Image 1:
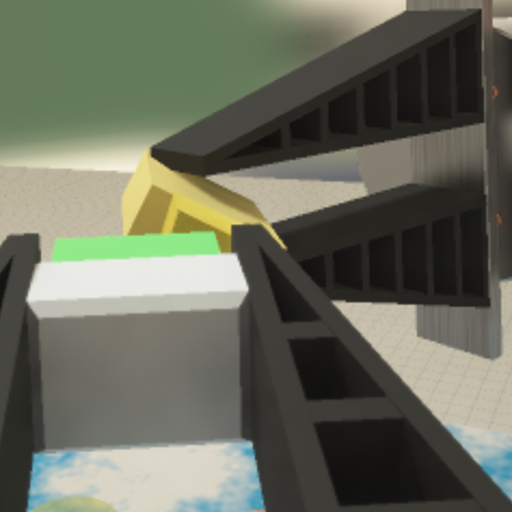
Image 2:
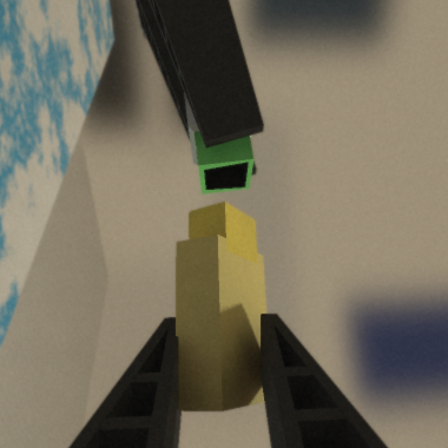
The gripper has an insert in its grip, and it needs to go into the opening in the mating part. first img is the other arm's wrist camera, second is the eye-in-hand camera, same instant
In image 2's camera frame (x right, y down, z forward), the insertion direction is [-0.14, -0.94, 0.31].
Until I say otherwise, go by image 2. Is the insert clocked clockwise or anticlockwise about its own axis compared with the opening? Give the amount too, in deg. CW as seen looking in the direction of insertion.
anticlockwise, 28°
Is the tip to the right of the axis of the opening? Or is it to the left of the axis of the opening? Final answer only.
left
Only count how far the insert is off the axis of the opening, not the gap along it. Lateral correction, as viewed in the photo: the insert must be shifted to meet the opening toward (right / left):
Right
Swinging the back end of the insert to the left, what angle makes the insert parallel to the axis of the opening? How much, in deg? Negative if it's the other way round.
-6
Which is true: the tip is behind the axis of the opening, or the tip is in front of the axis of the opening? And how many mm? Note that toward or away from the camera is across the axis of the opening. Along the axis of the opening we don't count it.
in front, 12.2 mm
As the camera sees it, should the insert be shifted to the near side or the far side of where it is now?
the far side
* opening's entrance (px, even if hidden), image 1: (137, 288)
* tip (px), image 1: (211, 262)
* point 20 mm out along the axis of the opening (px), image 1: (134, 236)
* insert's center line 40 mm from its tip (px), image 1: (190, 205)
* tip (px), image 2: (221, 214)
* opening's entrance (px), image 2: (226, 177)
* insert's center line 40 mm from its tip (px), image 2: (226, 375)
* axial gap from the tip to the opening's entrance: 15.2 mm
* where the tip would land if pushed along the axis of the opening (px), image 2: (214, 162)
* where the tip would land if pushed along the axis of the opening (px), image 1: (222, 305)
